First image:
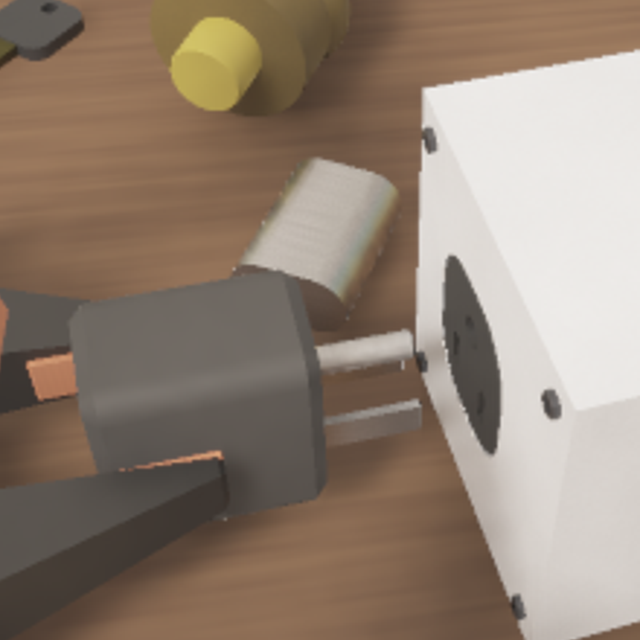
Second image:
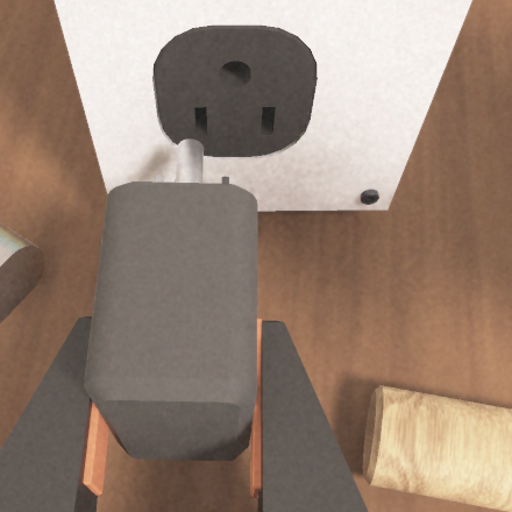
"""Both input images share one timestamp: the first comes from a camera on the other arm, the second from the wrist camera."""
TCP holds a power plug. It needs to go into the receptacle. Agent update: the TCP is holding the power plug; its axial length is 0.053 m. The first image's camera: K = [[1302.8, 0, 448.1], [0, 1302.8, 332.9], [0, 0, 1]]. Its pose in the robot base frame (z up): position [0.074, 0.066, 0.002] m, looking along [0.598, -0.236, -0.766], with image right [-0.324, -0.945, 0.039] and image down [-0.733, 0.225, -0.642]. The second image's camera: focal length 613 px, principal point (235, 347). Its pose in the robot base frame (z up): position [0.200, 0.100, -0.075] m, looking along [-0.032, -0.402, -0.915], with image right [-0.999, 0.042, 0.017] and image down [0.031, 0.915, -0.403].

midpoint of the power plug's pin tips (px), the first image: (412, 366)
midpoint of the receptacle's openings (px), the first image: (469, 356)
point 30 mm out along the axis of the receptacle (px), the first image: (285, 398)
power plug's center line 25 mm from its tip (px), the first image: (264, 394)
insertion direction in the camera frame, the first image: [0.95, -0.21, 0.23]
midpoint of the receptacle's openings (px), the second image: (234, 100)
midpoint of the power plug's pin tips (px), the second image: (192, 167)
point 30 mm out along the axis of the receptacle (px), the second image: (239, 240)
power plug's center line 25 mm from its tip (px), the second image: (185, 281)
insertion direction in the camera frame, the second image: [-0.02, -0.92, 0.40]
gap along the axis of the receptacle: 7.0 mm
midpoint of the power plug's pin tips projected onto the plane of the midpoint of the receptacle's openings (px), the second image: (192, 139)
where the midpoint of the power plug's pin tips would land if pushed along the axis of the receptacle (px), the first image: (451, 357)
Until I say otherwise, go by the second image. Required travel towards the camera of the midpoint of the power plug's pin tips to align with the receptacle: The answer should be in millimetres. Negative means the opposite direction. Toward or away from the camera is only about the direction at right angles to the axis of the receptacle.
9.8
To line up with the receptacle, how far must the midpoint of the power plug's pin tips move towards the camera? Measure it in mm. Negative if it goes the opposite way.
9.8
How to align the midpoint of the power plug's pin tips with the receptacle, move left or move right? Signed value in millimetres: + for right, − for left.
8.0
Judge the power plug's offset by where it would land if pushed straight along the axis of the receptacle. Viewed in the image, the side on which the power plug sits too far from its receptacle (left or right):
Left
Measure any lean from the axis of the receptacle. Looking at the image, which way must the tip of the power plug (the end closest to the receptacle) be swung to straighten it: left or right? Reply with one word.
left
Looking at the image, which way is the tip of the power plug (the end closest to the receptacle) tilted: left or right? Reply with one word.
right
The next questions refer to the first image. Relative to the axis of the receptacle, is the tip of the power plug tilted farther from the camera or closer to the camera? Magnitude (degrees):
1° closer
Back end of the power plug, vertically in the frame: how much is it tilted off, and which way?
2°, up
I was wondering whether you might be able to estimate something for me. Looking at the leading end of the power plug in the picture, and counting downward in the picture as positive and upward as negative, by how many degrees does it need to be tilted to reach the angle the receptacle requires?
-2°
